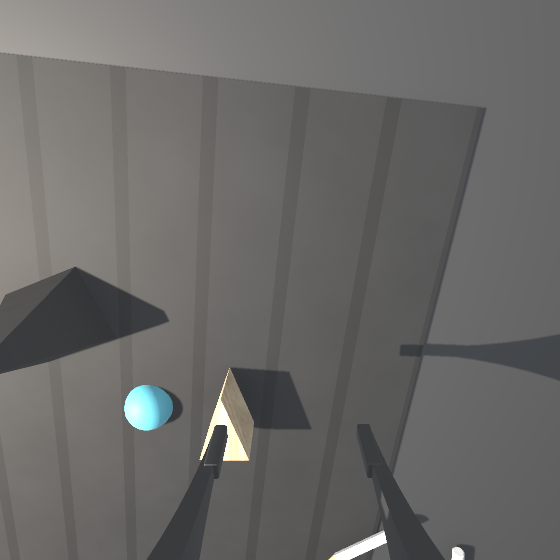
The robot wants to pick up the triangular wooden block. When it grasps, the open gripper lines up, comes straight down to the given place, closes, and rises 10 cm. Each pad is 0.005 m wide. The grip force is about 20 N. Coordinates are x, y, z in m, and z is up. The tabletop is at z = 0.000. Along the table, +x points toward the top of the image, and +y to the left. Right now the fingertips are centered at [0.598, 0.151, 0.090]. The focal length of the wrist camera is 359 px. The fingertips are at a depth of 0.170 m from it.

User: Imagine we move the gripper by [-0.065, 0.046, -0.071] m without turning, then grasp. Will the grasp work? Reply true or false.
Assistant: true

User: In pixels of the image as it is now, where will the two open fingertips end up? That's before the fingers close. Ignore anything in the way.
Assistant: [183, 435] and [268, 434]

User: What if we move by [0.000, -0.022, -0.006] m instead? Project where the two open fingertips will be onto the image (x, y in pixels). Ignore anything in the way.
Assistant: [273, 423] and [399, 422]

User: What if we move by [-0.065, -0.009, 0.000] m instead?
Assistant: [249, 532] and [364, 532]
